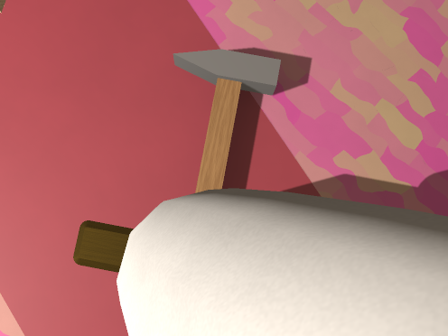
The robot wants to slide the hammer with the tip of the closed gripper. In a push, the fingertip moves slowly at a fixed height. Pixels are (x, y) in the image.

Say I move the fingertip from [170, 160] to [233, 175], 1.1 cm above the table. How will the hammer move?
It slides, and turns counterclockwise by about 25° (seen from above).
